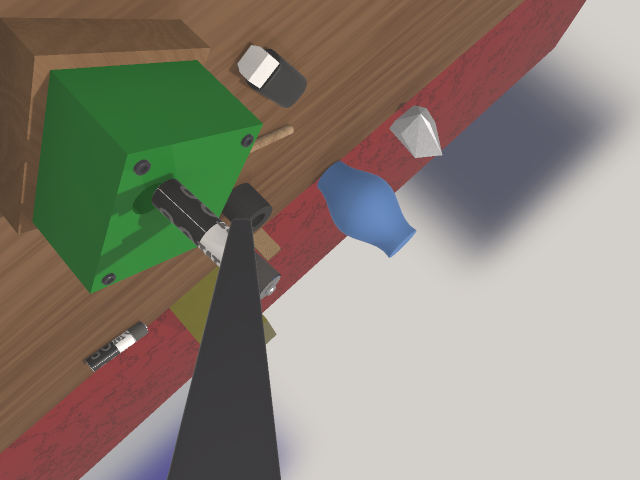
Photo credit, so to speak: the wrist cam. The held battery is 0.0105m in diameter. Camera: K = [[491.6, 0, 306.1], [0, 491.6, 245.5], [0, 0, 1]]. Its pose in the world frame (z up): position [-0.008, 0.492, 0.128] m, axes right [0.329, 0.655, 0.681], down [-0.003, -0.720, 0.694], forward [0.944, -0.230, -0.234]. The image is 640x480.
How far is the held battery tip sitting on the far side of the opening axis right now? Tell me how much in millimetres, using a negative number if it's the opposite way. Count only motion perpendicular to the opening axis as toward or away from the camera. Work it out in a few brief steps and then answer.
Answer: Tip at (164, 191), opening at (150, 198)
Gap along the axis ≈ 0.6 mm
Pushed straight in, it lands at (163, 190)
Its miss has a component of 1.4 px to the far side
Scale that way ≈ 1.68 px/mm
Offset = 1.4 / 1.68 = 0.8 mm
So: 0.8
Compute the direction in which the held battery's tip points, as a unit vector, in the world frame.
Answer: [-0.07, -0.05, -1.00]
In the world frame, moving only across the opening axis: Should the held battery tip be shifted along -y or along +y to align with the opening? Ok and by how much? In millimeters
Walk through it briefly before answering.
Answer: Move right ≈ -4.5 mm, along [0.39, 0.92, 0.00]
Move to the far side ≈ -0.8 mm, along [0.92, -0.39, 0.00]
y: -4.5 × 0.92 + -0.8 × -0.39 = -3.8 mm
So: -y, 3.8 mm
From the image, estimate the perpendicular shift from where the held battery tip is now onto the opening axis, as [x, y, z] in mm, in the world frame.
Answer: [-2.5, -3.8, 0.0]
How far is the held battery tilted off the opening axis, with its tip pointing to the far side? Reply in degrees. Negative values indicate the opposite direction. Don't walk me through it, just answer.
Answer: -2
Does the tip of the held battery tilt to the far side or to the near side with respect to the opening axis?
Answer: near side
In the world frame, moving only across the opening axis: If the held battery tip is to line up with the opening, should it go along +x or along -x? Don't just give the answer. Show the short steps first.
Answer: Move right ≈ -4.5 mm, along [0.39, 0.92, 0.00]
Move to the far side ≈ -0.8 mm, along [0.92, -0.39, 0.00]
x: -4.5 × 0.39 + -0.8 × 0.92 = -2.5 mm
So: -x
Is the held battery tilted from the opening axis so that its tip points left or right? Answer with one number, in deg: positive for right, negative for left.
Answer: -4
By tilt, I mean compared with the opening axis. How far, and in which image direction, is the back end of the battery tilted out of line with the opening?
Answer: 4° to the right
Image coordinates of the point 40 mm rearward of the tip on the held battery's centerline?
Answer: (259, 279)
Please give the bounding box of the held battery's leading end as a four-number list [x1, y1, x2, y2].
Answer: [151, 178, 177, 204]
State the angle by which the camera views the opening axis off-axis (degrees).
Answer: 61 degrees
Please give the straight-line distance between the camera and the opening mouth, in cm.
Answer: 15.6 cm
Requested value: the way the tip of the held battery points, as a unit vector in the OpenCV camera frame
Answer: [-0.74, -0.65, 0.18]
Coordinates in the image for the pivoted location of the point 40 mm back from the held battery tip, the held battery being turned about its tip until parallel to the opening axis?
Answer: (250, 285)
